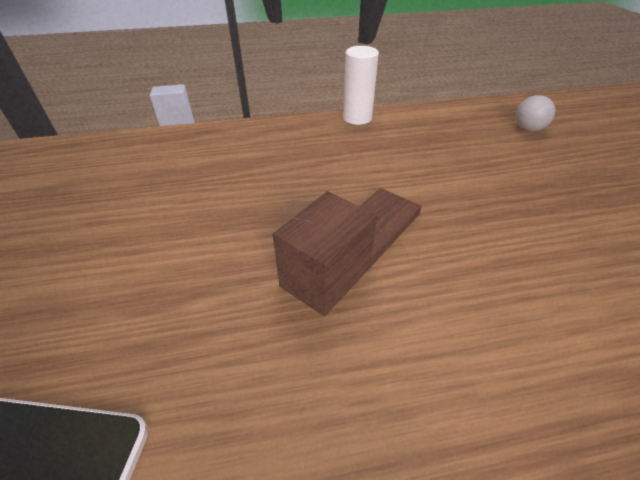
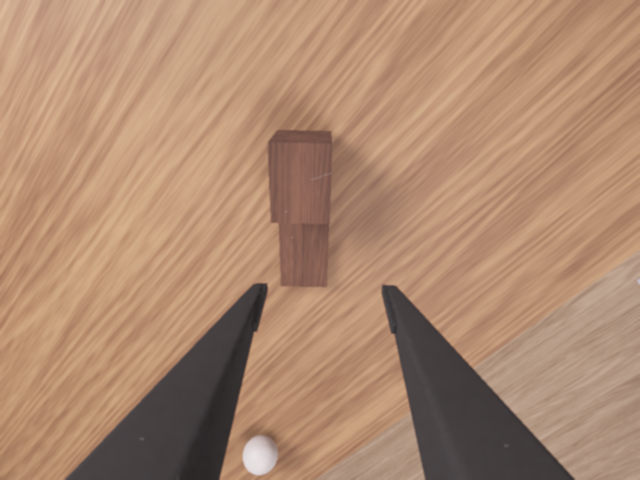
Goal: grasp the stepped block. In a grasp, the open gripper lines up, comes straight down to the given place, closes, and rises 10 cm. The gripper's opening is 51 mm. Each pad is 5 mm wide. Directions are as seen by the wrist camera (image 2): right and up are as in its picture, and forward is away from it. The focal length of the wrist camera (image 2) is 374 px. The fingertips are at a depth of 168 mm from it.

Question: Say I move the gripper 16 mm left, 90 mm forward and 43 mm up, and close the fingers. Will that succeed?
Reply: No

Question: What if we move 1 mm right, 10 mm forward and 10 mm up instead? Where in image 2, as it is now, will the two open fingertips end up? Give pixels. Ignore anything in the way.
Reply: (273, 263) and (380, 264)

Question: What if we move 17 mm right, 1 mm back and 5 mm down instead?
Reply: (305, 299) and (420, 300)

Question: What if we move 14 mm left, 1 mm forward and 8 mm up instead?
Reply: (237, 268) and (350, 270)

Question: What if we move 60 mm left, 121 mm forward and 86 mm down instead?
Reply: (212, 379) and (278, 380)

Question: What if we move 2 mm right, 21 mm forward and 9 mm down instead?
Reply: (277, 299) and (378, 301)

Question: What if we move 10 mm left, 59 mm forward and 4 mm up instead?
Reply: (264, 268) and (348, 269)

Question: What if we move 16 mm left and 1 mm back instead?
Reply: (231, 287) and (345, 288)

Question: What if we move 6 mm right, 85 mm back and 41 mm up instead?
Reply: (243, 149) and (473, 150)
